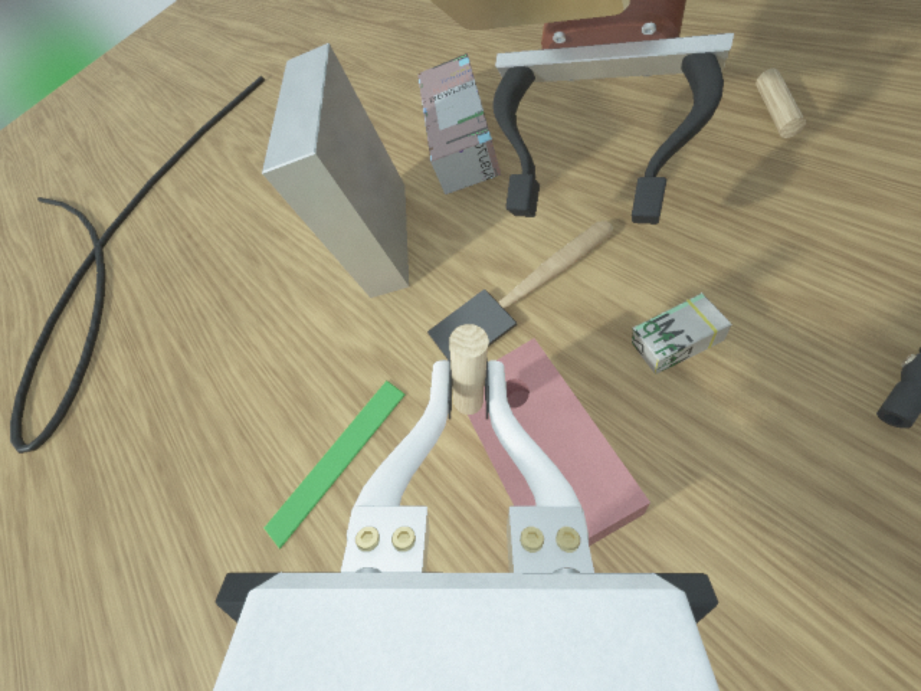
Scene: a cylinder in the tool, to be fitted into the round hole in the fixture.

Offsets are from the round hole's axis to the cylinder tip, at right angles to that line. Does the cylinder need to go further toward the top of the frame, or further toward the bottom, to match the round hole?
Further toward the top
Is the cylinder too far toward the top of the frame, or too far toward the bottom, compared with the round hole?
Too far toward the bottom
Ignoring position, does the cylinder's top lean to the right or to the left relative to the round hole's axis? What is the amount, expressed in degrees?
17° right
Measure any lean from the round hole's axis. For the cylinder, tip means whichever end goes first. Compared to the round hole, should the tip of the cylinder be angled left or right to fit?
Right.
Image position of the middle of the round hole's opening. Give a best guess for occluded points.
[513, 393]
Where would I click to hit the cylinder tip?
[468, 401]
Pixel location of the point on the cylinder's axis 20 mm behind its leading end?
[468, 378]
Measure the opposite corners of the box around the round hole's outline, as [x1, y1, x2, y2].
[498, 378, 529, 408]
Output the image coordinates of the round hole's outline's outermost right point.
[529, 391]
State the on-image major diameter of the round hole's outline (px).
32
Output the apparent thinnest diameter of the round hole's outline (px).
29
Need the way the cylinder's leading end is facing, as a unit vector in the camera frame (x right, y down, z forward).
[-0.01, 0.48, 0.88]
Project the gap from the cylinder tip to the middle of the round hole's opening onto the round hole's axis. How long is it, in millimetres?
13.6 mm
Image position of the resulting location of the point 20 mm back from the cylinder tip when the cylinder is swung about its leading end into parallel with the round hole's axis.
[451, 379]
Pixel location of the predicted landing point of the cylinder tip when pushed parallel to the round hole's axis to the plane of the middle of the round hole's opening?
[478, 413]
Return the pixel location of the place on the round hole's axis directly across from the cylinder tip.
[506, 379]
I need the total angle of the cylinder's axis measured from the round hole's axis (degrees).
17
